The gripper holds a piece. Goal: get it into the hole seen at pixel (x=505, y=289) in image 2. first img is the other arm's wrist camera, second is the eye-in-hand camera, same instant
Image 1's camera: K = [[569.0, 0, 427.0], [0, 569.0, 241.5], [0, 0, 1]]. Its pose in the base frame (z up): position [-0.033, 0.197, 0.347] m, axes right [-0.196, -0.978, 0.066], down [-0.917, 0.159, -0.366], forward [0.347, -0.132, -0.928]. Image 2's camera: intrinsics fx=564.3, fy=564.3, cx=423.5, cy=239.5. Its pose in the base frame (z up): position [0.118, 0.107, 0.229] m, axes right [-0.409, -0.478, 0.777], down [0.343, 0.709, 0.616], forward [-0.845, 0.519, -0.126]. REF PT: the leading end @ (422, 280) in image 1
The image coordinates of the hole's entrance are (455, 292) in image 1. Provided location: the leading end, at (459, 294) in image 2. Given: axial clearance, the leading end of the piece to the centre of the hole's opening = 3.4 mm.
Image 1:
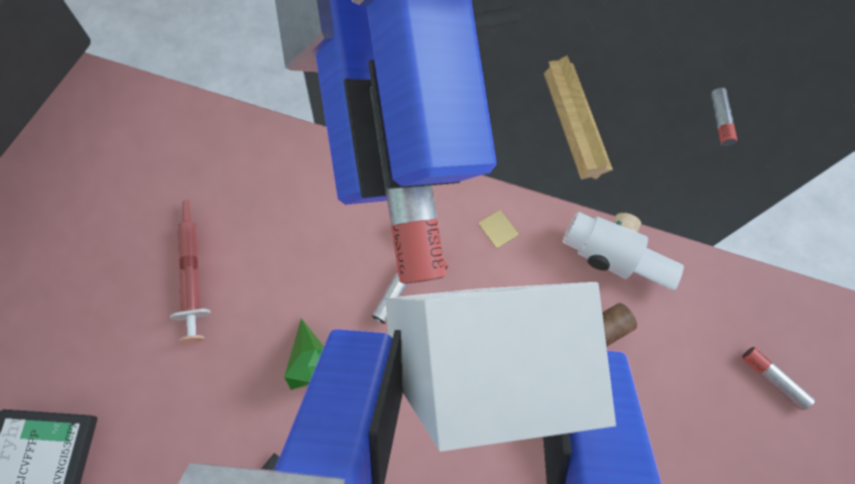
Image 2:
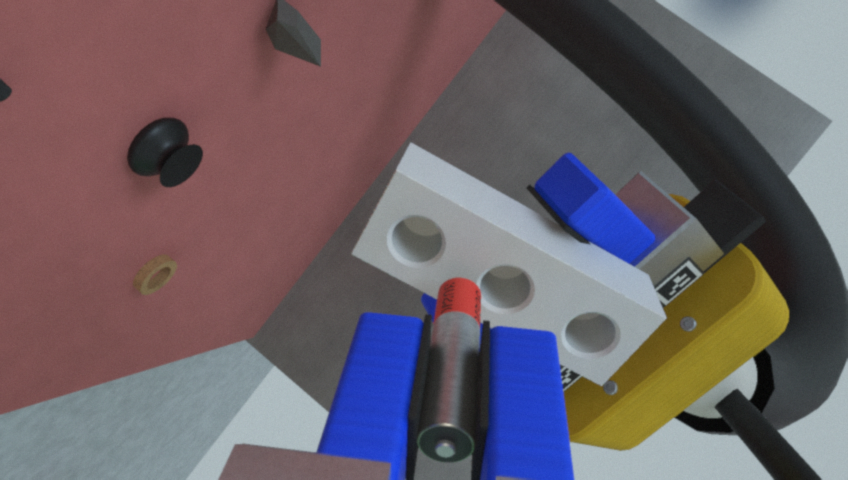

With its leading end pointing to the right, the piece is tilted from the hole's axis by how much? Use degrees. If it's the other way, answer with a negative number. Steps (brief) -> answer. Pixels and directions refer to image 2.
Leading end at (459, 294)
30 mm back along its center line: (451, 386)
If it were straight, that would be at (447, 376)
The difference has a component of 4.6 px to the right
At about 5.08 px/mm, that's 4.6 / 5.08 = 0.9 mm
Its back end leans asin(0.9 / 30) = 2° that way, so its leading end points to the left
Answer: -2
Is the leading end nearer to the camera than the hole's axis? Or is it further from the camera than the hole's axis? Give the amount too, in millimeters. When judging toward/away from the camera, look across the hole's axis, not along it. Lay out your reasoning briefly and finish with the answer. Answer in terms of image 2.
Image 2: leading end at (459, 294), hole at (505, 289)
Image 1: leading end at (422, 280), hole at (455, 292)
Let g be the gap along the axis, d the offset away from image 2's camera, and s the offset to the right in image 2
s ≈ -10.9 mm
In image 2 it looks 1.4 mm out along the axis: 0.53 g + 0.85 d + 0.06 s = 1.4
In image 1 it looks 3.5 mm out along the axis: 1.0 g - 0.01 d - 0.01 s = 3.5
Solving: g = 3.4 mm, d = 0.3 mm
Answer: 0.3 mm further
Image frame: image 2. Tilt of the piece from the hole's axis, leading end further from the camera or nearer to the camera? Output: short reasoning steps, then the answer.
If it were straight, the piece would be seen about 33° from end-on
It's seen about 38° from end-on
Its back end leans 38 - 33 = 5° further from the camera, so its leading end points nearer to the camera
Answer: nearer
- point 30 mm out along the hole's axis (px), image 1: (440, 150)
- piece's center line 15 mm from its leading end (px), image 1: (412, 213)
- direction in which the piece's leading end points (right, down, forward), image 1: [0.15, 0.99, -0.01]
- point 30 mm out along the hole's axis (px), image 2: (503, 369)
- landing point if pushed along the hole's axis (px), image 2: (460, 286)
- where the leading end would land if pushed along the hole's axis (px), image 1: (424, 295)
